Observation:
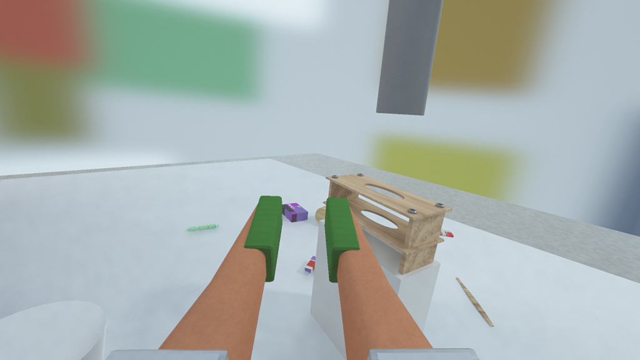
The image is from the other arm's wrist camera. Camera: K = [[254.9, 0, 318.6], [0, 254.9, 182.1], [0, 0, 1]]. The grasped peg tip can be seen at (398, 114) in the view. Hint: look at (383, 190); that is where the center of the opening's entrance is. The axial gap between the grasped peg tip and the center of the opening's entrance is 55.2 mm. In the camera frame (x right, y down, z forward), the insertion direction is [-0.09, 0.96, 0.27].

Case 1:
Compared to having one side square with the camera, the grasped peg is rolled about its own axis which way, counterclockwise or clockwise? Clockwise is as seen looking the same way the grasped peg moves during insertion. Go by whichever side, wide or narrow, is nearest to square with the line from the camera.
clockwise

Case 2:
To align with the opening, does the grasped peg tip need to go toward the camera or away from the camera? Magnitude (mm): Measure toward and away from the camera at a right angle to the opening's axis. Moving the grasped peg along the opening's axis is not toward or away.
Hard to tell from this view: probably between 10 mm toward and 2 mm away. A closer look or another angle would help.

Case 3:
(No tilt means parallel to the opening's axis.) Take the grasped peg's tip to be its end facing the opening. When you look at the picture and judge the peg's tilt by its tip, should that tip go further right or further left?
The tip should go further left.

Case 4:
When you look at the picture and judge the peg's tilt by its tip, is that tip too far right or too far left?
The tip is too far right.

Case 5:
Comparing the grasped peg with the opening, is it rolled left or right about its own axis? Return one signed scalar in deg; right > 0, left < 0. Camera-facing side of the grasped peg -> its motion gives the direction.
16

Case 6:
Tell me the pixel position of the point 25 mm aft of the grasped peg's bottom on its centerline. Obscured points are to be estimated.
(404, 75)

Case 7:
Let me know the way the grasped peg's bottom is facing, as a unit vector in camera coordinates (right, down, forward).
[-0.06, 0.96, 0.27]

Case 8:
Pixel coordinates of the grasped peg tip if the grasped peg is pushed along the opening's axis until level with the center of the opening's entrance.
(385, 190)
